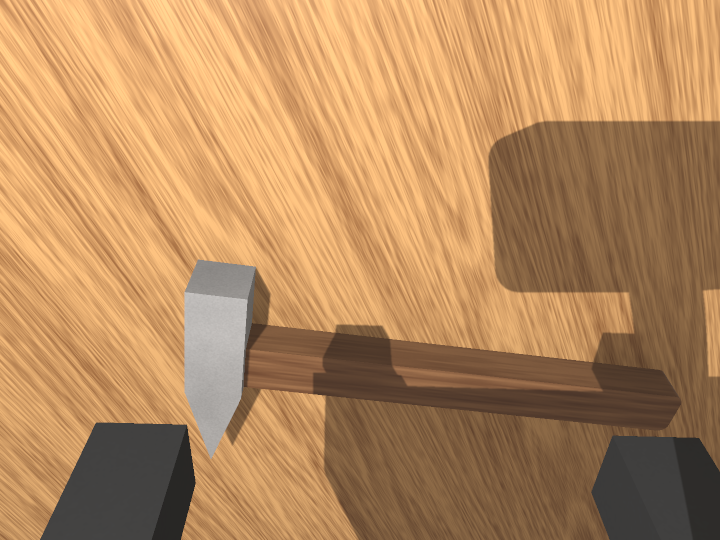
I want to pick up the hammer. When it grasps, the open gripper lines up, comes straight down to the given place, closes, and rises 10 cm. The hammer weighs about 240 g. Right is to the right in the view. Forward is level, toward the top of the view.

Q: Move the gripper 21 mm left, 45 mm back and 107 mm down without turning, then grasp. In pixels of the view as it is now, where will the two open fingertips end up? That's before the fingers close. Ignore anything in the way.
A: (219, 297) and (408, 303)

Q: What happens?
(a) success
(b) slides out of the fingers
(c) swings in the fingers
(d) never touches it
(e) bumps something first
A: e

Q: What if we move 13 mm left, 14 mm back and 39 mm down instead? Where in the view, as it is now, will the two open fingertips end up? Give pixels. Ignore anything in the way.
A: (183, 357) and (473, 366)

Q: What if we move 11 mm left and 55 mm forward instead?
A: (12, 107) and (602, 131)

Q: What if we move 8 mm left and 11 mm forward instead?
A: (128, 403) and (565, 415)
